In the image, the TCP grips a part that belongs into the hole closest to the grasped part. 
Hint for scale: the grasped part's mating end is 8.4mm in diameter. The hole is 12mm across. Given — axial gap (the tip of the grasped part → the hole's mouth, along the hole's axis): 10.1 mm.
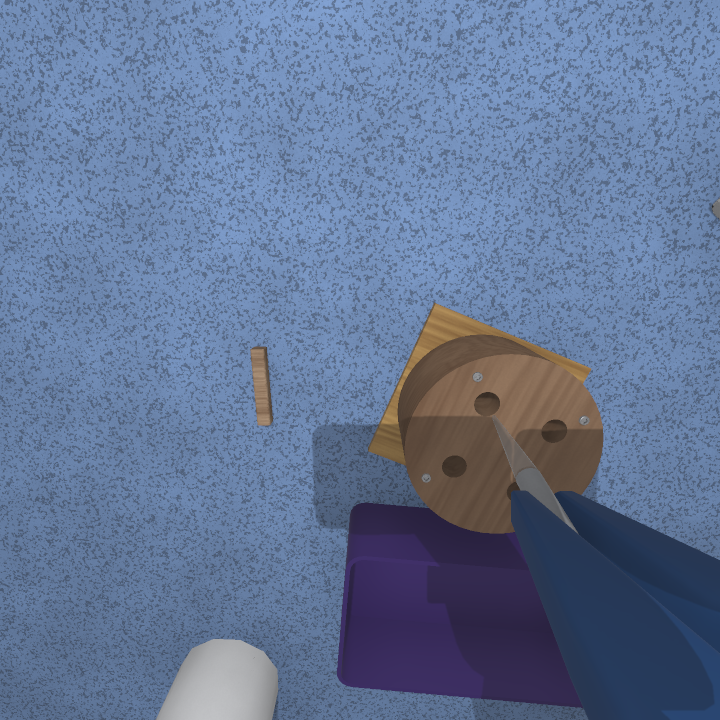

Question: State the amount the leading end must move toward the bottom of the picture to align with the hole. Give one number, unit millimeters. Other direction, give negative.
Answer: -1.9

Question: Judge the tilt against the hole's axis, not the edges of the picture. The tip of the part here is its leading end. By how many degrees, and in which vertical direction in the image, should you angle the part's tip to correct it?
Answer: 10° down
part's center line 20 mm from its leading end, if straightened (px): (510, 437)
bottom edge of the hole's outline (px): (486, 416)
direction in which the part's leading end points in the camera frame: [0.01, -0.40, 0.92]
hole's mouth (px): (487, 404)
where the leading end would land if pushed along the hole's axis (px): (486, 408)

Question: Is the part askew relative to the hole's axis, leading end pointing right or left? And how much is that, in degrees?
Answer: 1° left
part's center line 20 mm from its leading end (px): (509, 445)
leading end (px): (493, 416)
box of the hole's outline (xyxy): [474, 392, 500, 416]
